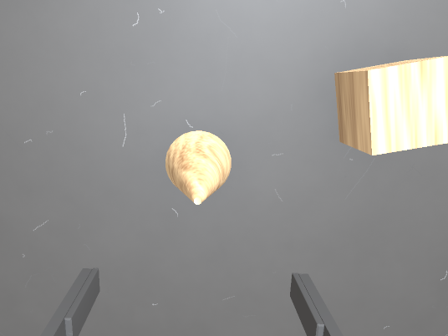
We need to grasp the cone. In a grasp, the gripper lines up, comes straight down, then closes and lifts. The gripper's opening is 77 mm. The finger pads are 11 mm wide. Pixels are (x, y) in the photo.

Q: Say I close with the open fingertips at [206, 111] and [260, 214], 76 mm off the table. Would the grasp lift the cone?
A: No.
